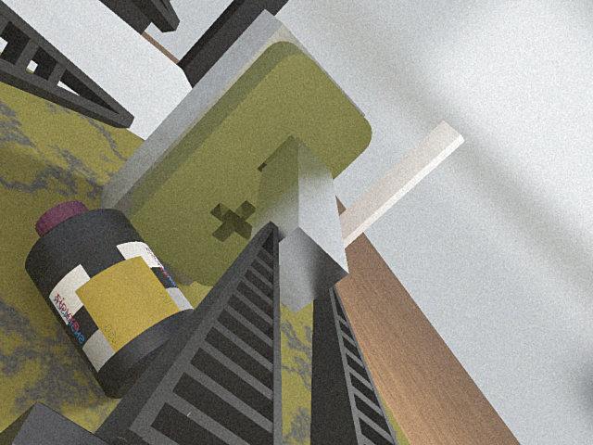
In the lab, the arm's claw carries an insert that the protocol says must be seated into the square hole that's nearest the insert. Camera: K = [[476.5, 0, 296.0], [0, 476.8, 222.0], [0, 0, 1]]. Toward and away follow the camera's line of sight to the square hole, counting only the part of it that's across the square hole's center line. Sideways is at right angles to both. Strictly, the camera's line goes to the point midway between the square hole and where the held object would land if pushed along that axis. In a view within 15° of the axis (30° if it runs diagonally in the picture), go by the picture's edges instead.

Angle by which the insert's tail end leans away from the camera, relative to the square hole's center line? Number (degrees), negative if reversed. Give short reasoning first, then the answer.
Leading end at [296, 169]
50 mm back along its center line: [296, 223]
If it were straight, that would be at [329, 229]
The difference has a component of 18.0 px toward the camera
At about 2.38 px/mm, that's 18.0 / 2.38 = 7.6 mm
Its tail end leans asin(7.6 / 50) = 9° that way, so its leading end points away from the camera
So: -9

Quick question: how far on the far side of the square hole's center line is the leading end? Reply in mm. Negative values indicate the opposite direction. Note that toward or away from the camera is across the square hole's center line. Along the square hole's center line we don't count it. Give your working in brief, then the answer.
Leading end at [296, 169], square hole at [289, 167]
Gap along the axis ≈ 12.8 mm
Pushed straight in, it lands at [290, 158]
Its miss has a component of 7.6 px toward the camera
Scale that way ≈ 1.96 px/mm
Offset = 7.6 / 1.96 = 3.9 mm
So: -3.9

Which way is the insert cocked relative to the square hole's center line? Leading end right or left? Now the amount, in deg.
10° right

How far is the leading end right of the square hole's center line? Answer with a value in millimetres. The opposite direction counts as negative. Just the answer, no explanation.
+2.2
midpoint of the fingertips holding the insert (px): [296, 254]
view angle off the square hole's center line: 27°
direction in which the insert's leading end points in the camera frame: [0.00, -0.47, 0.88]
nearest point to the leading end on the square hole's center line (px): [296, 179]
